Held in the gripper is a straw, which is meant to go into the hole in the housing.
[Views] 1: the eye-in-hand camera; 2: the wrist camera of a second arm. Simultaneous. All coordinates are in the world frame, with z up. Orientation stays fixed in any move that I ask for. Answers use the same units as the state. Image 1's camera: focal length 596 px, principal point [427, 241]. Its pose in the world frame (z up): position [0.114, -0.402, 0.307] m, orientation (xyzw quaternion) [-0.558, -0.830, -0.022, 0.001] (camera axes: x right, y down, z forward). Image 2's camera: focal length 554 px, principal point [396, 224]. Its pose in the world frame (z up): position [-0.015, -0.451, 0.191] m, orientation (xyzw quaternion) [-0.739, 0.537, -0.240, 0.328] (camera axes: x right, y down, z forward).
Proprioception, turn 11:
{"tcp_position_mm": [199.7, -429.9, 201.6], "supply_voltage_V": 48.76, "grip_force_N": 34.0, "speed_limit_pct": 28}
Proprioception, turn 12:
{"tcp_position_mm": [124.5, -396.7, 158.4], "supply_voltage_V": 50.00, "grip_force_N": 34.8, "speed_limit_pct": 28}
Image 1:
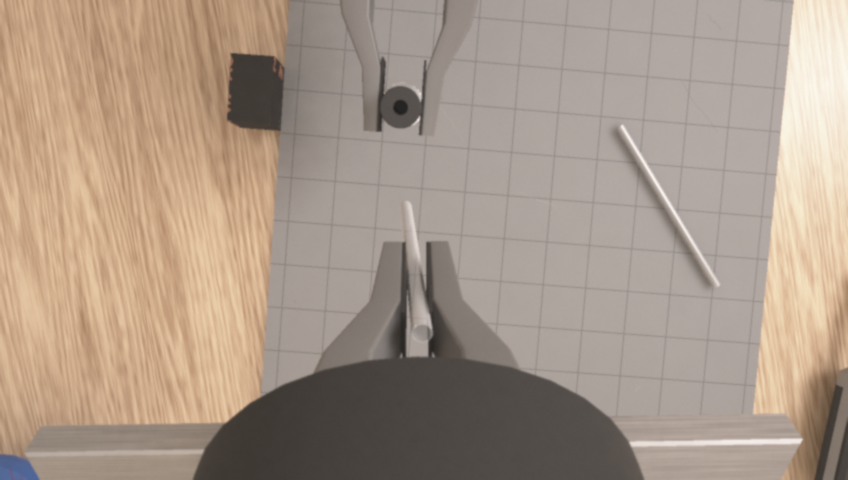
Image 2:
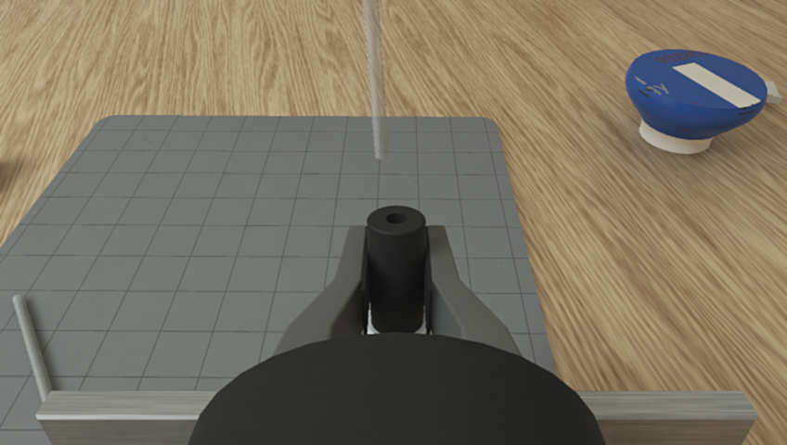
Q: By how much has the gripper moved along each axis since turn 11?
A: [-75.2, 33.2, -43.2]

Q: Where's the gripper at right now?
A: [124.5, -396.7, 158.4]

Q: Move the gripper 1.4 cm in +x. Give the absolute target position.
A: [138.5, -396.7, 158.4]

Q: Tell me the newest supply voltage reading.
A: 50.00 V
